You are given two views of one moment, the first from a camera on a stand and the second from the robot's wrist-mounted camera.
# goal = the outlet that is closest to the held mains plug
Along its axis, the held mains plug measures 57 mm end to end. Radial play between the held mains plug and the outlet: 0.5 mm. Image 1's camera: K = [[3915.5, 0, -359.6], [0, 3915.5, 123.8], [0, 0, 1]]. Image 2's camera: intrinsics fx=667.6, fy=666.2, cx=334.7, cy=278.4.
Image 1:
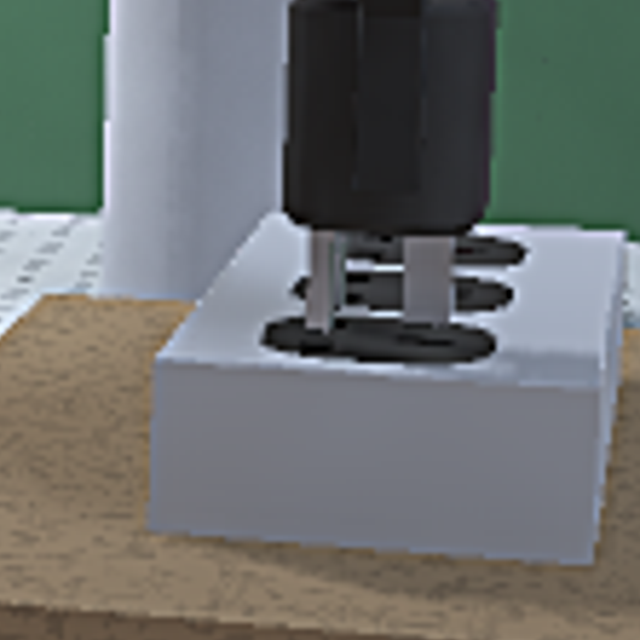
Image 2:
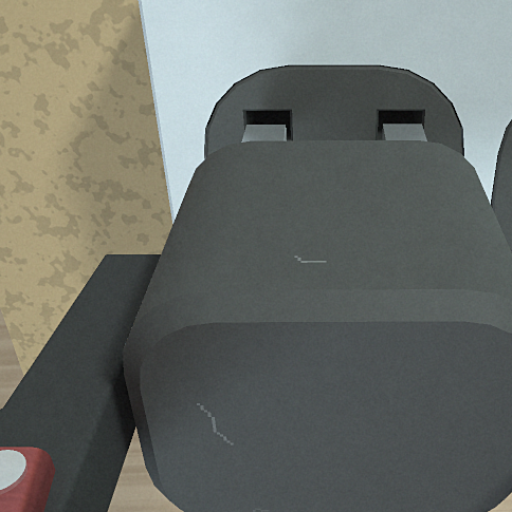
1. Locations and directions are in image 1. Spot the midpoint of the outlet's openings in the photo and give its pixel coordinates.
(378, 338)
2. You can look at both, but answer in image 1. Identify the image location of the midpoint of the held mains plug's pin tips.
(381, 322)
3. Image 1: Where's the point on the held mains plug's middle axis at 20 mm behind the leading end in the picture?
(386, 206)
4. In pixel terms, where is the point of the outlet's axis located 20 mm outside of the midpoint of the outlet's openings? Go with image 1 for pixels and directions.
(383, 223)
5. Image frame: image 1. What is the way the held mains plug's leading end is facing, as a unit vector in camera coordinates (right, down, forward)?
[-0.02, 0.99, 0.13]
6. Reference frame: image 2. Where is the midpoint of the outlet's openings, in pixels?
(334, 178)
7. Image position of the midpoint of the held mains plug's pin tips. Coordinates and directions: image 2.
(334, 187)
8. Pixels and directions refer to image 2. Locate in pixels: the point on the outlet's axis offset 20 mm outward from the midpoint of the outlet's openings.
(334, 235)
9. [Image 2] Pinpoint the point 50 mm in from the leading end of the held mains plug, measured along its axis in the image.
(337, 388)
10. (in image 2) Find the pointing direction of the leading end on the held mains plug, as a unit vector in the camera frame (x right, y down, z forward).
[-0.01, -0.56, 0.83]
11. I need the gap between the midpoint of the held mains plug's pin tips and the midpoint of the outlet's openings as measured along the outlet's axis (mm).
2.9 mm
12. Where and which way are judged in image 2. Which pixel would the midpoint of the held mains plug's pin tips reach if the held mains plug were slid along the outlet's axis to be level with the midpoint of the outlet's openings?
(334, 179)
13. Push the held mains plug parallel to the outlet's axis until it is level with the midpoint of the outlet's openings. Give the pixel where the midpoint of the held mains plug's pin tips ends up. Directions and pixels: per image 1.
(381, 339)
